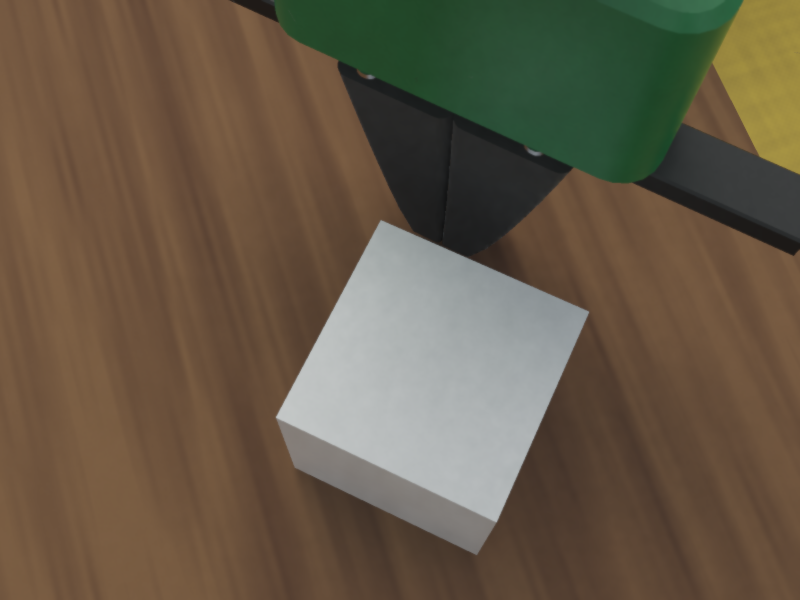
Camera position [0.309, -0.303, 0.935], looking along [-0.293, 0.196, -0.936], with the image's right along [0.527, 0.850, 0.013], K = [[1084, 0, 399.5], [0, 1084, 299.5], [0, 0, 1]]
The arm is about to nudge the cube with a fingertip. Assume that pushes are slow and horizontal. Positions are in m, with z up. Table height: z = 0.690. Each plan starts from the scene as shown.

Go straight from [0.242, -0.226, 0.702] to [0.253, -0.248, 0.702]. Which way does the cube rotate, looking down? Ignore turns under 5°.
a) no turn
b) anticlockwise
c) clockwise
a

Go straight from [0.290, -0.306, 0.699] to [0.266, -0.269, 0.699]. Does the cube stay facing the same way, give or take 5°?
Yes.

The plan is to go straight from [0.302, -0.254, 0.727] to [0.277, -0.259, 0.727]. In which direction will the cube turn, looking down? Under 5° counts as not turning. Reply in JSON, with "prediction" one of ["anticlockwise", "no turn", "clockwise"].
{"prediction": "no turn"}

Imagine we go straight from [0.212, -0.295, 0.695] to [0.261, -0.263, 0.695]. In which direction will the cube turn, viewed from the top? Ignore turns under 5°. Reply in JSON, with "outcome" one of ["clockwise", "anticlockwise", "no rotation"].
{"outcome": "no rotation"}

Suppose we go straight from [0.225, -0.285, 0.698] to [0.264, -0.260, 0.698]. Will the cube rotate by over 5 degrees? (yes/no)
no

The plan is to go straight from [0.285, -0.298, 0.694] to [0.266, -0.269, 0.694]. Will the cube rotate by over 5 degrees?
No.

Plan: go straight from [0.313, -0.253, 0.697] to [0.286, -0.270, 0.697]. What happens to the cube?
It slides, and turns clockwise by about 30° (seen from above).

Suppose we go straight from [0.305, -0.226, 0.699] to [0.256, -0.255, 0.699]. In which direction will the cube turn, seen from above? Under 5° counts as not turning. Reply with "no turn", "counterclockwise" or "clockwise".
counterclockwise

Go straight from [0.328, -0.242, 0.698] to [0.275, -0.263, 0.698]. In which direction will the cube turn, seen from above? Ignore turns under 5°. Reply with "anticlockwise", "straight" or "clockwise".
clockwise

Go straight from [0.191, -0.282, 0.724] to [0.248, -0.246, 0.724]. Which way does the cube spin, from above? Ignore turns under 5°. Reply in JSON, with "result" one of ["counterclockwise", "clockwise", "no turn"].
{"result": "clockwise"}
